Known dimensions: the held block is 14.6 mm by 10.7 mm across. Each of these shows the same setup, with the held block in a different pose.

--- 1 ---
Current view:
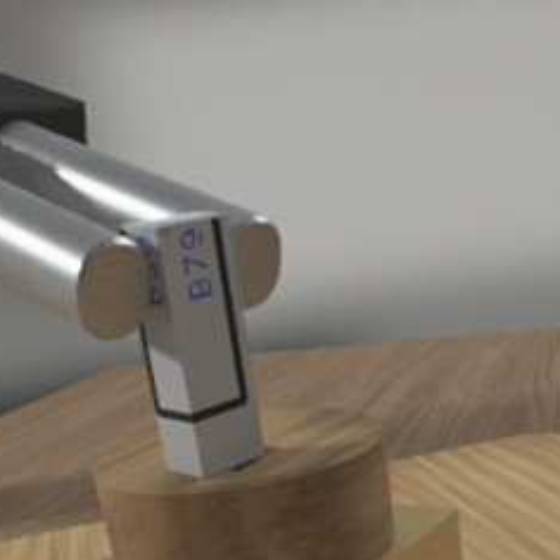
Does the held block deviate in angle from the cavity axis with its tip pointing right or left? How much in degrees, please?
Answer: left, 0.2°
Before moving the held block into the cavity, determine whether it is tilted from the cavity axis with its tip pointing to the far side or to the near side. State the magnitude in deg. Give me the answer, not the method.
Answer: far side, 3.4°
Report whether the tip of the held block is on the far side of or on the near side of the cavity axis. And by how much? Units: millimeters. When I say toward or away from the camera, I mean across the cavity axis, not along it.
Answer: near side, 4 mm
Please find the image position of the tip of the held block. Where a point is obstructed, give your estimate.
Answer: [216, 464]

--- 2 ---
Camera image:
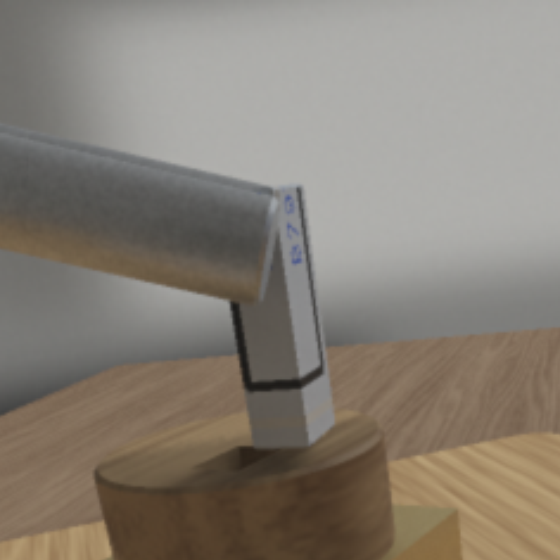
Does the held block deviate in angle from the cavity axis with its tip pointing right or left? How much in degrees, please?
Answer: 0.0°
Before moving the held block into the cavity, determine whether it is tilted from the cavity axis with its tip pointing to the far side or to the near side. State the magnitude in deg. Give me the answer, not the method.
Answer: 0.0°
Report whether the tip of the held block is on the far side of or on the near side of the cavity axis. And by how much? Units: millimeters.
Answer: near side, 5 mm
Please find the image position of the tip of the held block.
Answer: [295, 438]

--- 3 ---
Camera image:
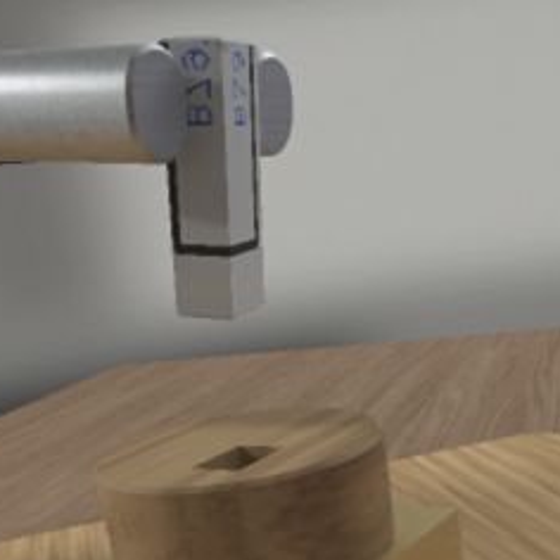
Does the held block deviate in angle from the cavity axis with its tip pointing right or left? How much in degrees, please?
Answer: left, 7.0°
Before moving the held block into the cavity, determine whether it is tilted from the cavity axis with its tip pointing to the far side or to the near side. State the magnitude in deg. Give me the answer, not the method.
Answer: far side, 5.0°
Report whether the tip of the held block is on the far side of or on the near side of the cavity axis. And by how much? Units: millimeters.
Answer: far side, 2 mm
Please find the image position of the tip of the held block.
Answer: [221, 311]

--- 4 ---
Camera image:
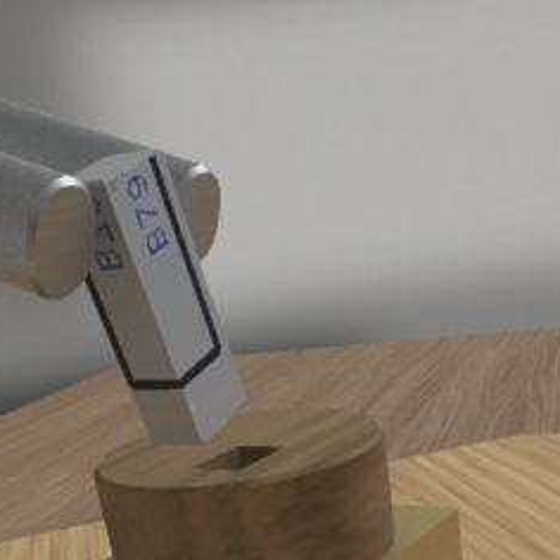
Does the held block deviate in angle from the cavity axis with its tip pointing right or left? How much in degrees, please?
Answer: right, 9.2°
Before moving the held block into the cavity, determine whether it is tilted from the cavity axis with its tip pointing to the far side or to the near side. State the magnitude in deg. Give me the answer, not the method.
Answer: far side, 12.4°
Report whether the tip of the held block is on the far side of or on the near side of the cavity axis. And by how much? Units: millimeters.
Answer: near side, 14 mm
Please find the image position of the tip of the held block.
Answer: [201, 423]

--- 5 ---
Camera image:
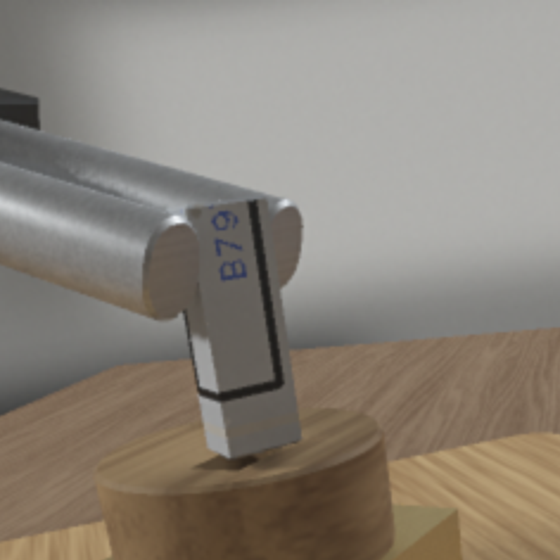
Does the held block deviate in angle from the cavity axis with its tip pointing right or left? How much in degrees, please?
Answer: 0.0°
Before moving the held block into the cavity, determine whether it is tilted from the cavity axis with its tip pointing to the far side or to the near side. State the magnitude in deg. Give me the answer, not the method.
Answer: 0.0°
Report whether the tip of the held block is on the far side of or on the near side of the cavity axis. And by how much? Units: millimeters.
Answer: near side, 2 mm
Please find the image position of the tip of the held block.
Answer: [255, 446]

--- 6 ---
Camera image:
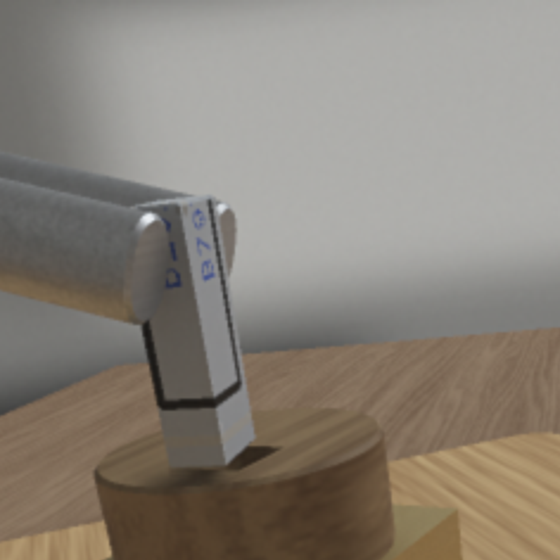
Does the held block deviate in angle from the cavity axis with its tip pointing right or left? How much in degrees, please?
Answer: 0.0°
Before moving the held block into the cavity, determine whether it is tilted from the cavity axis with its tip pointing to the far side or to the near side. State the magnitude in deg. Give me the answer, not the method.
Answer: far side, 2.5°
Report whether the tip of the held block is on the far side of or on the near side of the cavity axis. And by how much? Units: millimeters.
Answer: near side, 8 mm
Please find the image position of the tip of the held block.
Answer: [214, 454]
